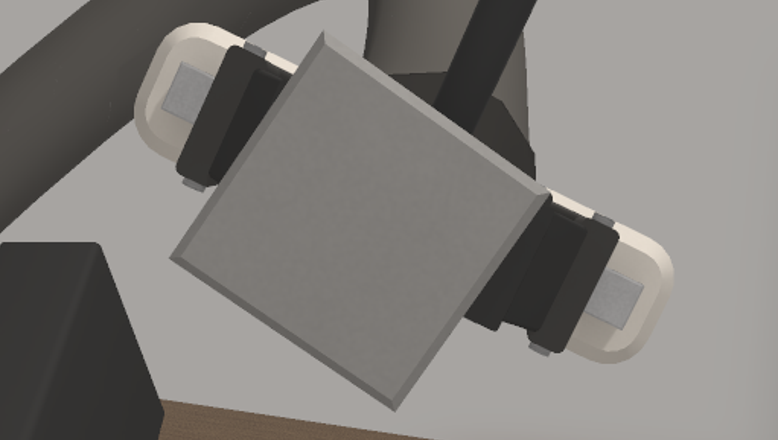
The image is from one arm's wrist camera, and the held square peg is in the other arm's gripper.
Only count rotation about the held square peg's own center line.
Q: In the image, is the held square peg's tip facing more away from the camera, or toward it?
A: toward

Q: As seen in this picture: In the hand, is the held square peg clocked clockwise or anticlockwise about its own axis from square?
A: clockwise
